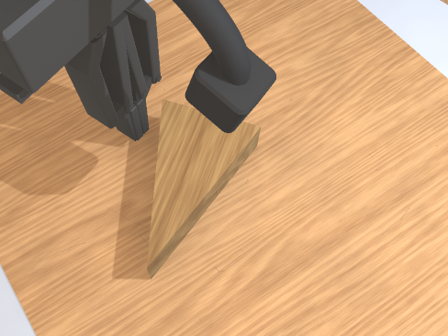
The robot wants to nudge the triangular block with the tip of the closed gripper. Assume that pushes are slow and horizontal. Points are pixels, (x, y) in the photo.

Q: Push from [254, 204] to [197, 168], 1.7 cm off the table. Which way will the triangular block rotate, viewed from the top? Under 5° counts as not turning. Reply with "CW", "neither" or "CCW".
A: neither
